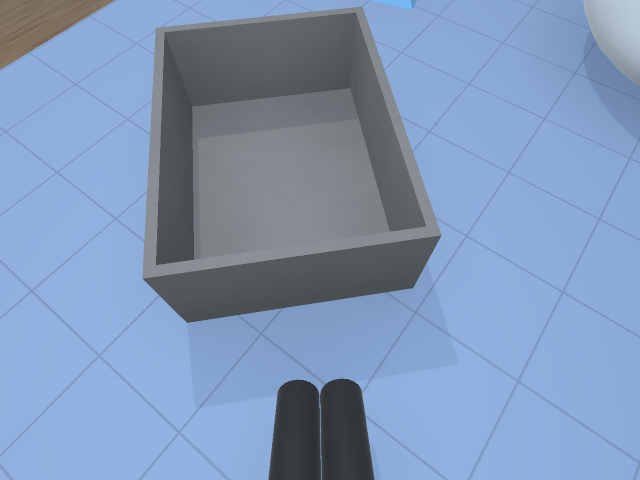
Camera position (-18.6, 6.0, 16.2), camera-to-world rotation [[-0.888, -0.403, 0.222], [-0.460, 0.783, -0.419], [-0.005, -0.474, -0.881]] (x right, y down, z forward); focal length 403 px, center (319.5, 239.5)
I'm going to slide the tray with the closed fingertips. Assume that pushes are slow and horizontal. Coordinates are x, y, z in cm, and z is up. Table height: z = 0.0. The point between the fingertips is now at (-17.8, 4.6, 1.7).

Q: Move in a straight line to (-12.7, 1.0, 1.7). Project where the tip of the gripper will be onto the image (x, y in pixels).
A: (247, 254)

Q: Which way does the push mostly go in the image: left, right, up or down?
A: up

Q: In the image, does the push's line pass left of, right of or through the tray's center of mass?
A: Left of it

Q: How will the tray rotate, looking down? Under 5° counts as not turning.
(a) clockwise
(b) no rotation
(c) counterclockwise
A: a
